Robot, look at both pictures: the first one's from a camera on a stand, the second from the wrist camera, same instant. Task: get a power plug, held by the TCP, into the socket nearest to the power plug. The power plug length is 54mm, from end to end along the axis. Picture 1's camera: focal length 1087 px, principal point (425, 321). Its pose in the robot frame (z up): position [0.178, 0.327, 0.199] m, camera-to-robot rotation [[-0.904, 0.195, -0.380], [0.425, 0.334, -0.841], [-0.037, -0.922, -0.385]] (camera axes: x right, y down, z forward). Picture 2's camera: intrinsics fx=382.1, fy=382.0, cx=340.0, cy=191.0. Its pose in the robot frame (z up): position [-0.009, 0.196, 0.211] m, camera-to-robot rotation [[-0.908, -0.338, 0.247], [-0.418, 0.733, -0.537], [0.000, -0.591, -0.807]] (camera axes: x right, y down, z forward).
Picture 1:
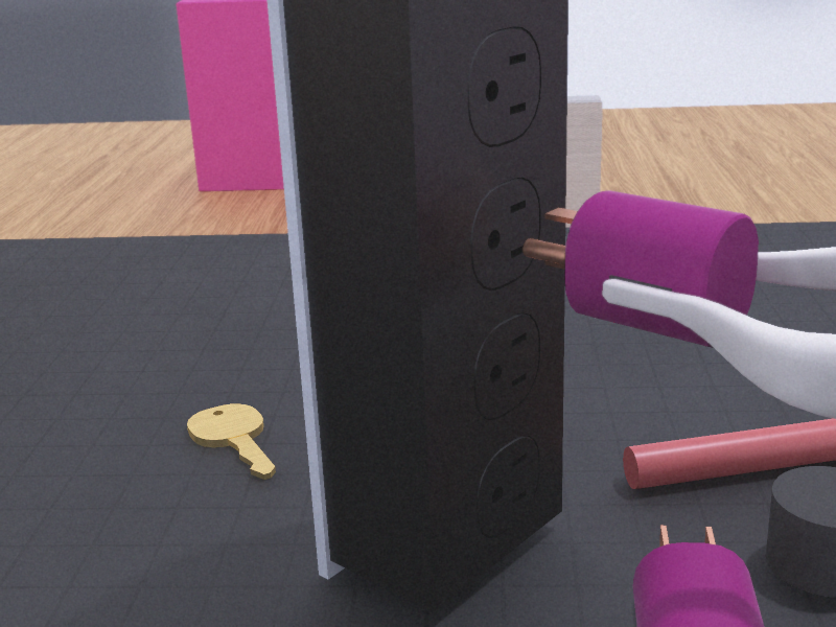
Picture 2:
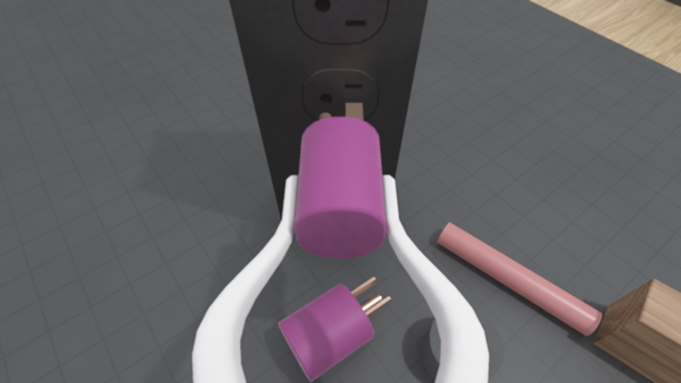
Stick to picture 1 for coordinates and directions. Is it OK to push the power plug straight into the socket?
Yes. It's lined up and straight, so guide it straight in.
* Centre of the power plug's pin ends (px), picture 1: (539, 241)
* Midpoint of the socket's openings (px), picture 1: (507, 234)
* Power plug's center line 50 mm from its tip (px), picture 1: (716, 278)
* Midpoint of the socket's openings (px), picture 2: (340, 98)
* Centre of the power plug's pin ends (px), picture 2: (340, 116)
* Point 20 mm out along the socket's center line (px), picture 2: (340, 133)
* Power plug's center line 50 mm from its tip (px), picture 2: (340, 225)
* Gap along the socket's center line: 10.5 mm
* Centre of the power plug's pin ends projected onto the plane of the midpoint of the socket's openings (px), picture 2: (340, 98)
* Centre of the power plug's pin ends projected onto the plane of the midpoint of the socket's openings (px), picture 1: (507, 234)
